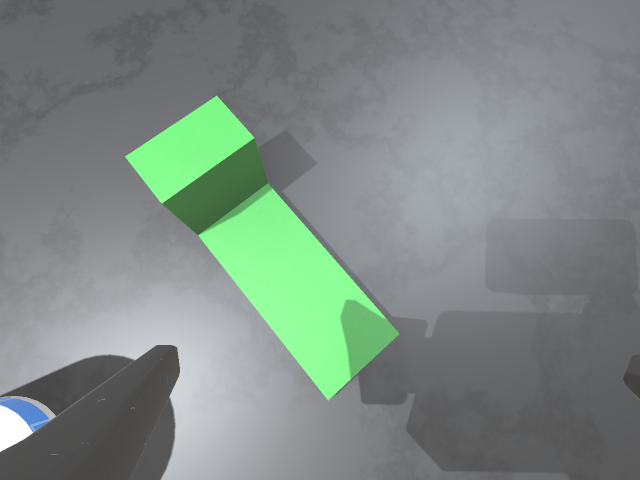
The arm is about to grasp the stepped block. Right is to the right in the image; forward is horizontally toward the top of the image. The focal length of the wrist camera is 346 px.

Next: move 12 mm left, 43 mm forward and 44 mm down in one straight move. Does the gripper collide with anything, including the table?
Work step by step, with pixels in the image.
Path of the gripper's tip: (404, 363) to (337, 238)
Height above the table: 107 mm to 63 mm
Nothing is in the way.
Answer: No.

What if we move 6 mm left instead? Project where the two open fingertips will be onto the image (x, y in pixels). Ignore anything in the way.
(153, 359) and (603, 367)

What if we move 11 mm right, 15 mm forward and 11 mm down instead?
(240, 301) and (621, 309)
